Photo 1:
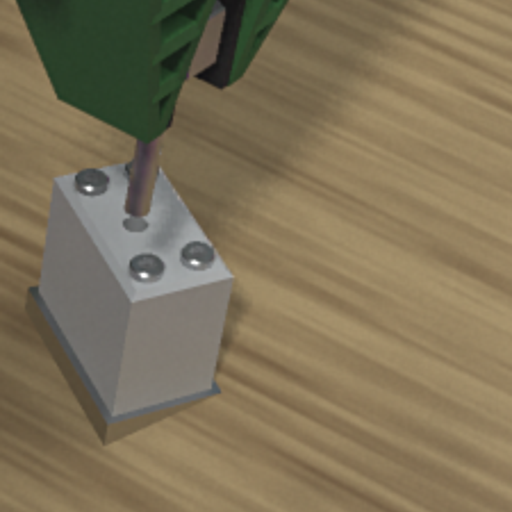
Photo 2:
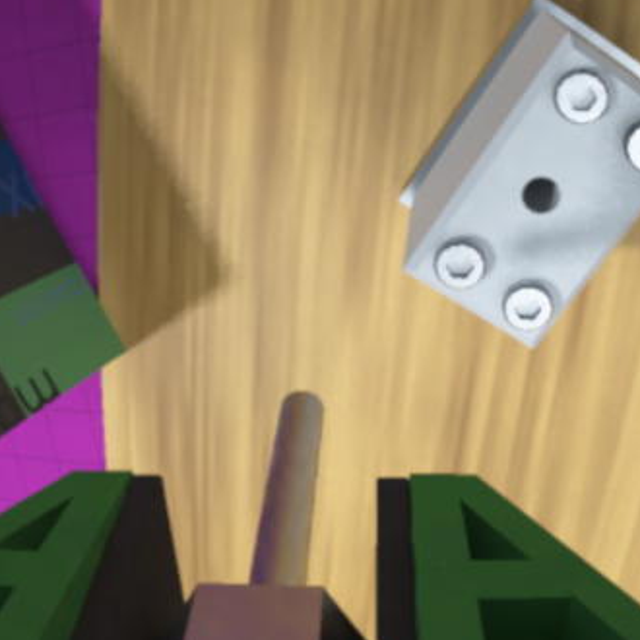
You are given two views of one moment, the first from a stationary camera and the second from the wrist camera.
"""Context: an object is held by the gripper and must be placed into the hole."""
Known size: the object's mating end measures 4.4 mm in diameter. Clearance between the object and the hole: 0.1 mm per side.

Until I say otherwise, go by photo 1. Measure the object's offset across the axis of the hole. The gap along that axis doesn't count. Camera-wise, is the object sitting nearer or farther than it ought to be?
nearer
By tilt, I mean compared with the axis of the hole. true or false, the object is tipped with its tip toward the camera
true
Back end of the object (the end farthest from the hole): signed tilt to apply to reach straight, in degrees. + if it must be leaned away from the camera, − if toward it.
-4.4°
